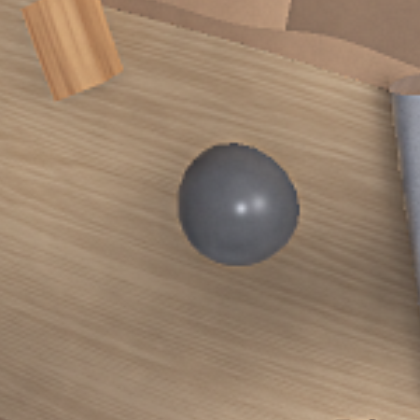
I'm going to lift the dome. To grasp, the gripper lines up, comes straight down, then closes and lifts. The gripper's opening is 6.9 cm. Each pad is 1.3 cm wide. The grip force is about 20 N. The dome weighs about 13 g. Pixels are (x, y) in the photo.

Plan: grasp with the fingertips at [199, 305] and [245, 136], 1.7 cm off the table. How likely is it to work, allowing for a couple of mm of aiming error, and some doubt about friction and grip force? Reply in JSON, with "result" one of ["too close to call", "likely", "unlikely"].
{"result": "unlikely"}
